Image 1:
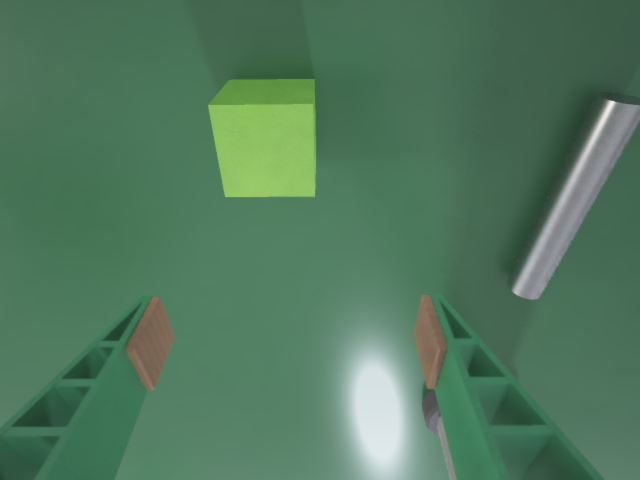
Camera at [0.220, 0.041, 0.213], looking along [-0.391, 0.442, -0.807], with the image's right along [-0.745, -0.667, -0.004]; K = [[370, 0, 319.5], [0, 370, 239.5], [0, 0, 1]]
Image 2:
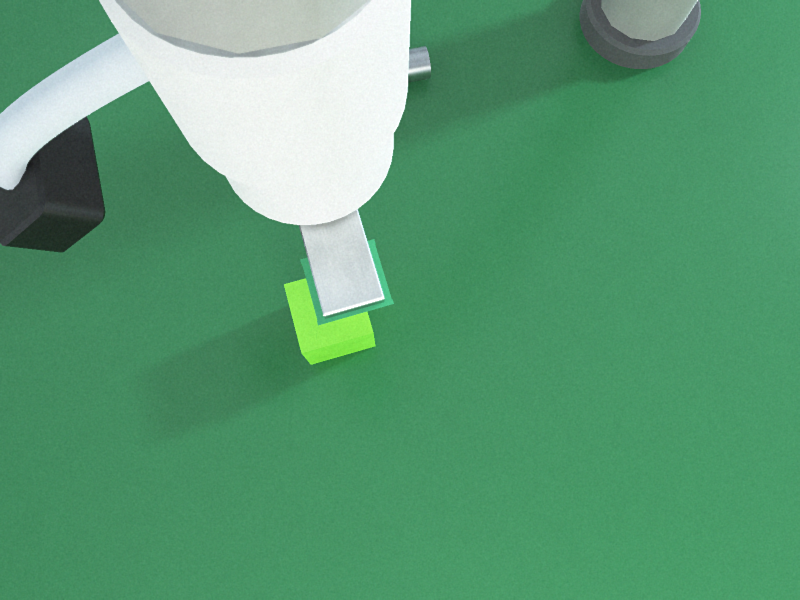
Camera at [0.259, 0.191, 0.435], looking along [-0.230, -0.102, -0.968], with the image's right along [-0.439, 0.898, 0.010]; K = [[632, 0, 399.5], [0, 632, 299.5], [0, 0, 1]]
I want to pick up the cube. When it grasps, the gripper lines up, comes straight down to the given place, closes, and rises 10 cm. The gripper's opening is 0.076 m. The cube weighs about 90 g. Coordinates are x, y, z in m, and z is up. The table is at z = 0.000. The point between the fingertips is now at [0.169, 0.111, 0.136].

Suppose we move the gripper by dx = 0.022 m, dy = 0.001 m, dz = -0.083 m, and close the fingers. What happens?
The fingers miss it, and close on air.

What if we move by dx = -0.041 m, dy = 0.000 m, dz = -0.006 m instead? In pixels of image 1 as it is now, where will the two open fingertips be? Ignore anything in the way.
[275, 356] and [486, 355]

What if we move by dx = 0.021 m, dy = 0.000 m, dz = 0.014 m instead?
[76, 319] and [374, 317]

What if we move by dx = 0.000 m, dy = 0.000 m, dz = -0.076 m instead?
[222, 194] and [383, 193]

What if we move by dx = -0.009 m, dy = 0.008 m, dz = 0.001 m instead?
[180, 343] and [415, 341]
